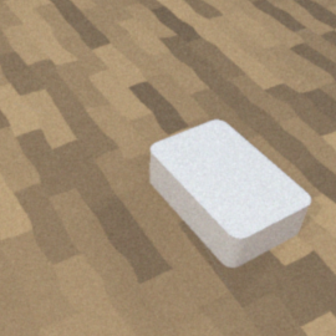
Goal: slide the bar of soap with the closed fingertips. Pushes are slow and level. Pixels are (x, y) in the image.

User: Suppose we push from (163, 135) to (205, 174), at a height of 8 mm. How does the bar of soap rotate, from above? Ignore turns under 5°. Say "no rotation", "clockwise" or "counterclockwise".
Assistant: no rotation
